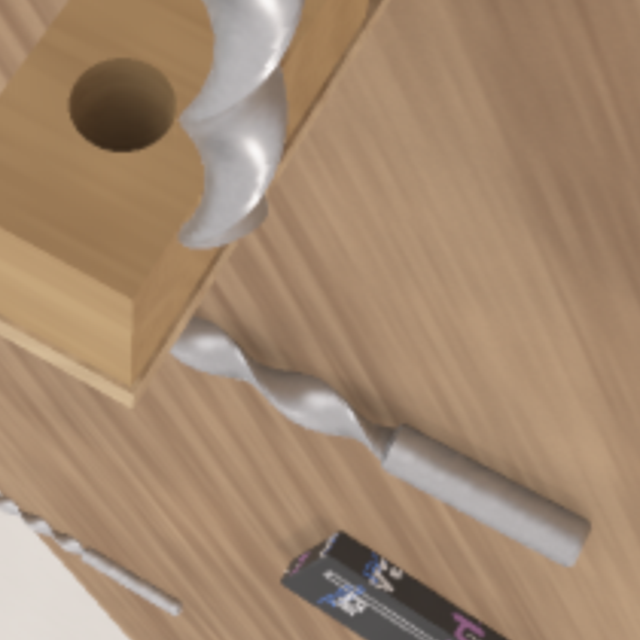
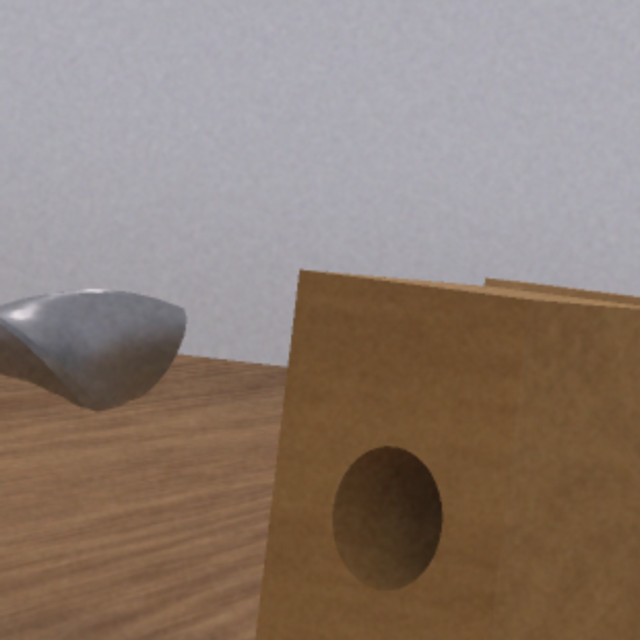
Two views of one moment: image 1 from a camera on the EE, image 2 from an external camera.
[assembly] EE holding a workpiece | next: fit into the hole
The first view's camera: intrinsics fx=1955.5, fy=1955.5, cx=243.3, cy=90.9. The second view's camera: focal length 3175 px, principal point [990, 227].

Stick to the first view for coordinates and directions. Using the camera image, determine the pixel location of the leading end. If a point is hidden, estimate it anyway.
[223, 223]
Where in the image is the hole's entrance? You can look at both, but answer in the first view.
[122, 104]
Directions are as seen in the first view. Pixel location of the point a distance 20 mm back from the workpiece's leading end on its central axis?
[233, 114]
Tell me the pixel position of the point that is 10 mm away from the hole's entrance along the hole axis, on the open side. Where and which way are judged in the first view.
[122, 52]
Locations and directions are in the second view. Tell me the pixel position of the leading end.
[152, 353]
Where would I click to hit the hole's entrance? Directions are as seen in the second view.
[386, 518]
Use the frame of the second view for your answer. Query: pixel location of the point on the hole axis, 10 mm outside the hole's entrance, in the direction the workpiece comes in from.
[291, 519]
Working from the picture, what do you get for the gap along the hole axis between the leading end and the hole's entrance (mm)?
8.8 mm
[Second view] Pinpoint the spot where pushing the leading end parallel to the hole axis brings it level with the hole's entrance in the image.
[237, 357]
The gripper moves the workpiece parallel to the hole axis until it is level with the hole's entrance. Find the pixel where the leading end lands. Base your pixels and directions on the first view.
[219, 264]
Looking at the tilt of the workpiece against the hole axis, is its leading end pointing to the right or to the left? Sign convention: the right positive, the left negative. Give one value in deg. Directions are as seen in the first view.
0
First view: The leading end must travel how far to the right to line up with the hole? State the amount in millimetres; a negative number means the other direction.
-9.9
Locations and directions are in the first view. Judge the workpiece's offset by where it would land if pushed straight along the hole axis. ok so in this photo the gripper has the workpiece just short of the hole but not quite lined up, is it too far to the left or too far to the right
too far to the right
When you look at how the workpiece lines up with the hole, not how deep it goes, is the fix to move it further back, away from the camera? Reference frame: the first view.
Yes
